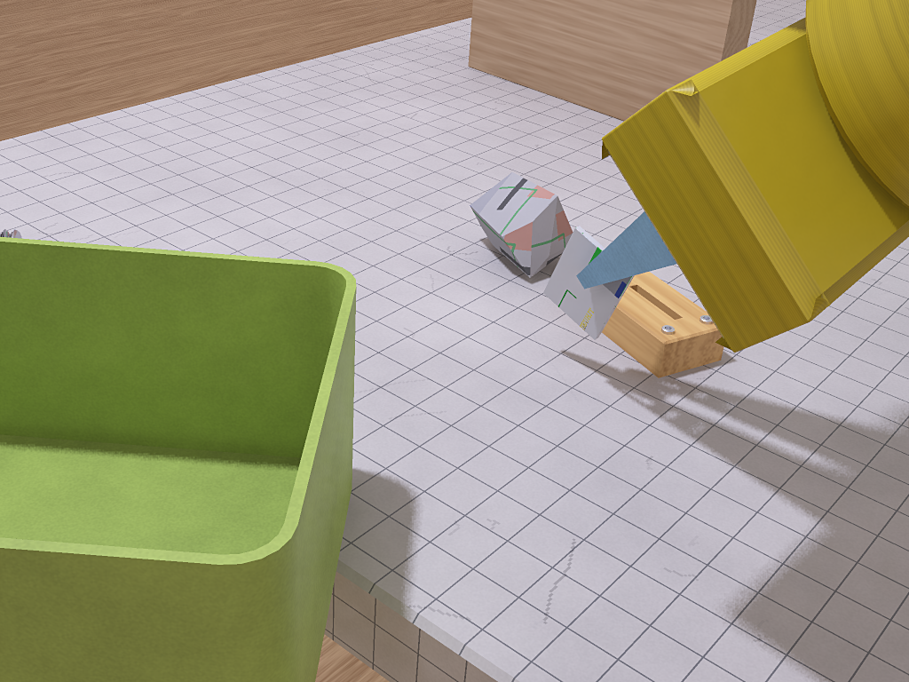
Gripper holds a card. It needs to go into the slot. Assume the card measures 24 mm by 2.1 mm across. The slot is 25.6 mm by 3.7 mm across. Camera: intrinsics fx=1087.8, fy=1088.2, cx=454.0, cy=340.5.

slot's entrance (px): (655, 301)
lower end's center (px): (570, 315)
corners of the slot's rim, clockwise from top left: (629, 286), (637, 284), (683, 317), (674, 319)
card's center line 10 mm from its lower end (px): (580, 296)
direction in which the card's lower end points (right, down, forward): [-0.26, 0.61, 0.75]
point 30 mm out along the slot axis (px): (670, 224)
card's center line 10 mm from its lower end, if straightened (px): (574, 289)
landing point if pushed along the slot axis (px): (568, 326)
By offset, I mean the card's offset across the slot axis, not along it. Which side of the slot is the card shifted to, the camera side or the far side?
The camera side, 27.4 mm.
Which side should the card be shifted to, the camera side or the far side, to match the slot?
The far side, 27.4 mm.
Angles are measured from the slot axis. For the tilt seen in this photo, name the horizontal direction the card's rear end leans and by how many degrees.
Right, 15°
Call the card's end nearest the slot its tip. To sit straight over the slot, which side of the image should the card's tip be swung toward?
Right
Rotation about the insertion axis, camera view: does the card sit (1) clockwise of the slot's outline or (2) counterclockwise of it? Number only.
2
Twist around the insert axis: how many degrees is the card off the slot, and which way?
19°, counterclockwise
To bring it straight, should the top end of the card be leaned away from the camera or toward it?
Lean it 16 degrees away from the camera.
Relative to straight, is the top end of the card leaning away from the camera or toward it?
It leans 16 degrees toward the camera.
